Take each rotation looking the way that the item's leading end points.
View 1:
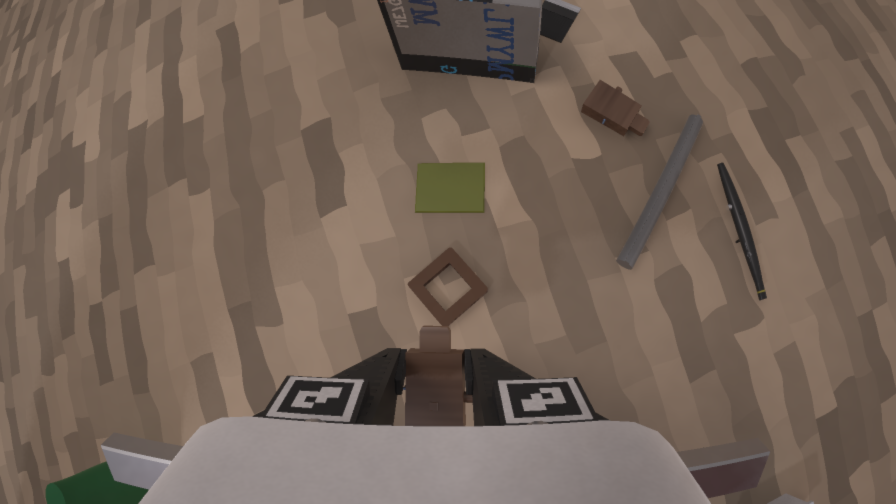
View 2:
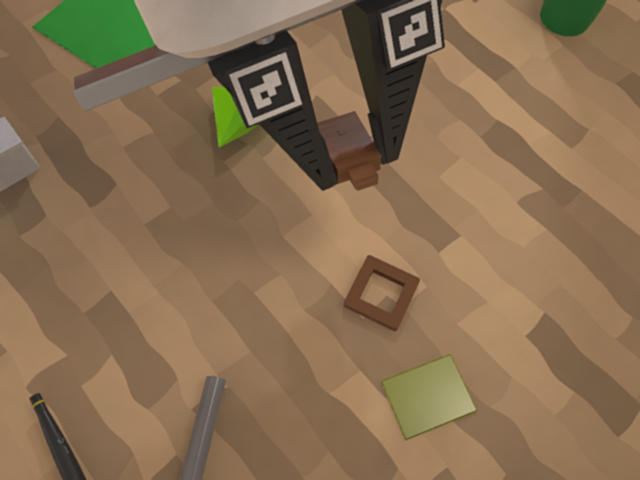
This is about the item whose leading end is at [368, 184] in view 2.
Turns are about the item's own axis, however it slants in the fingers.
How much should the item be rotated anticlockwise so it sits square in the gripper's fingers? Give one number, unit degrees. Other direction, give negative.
-7
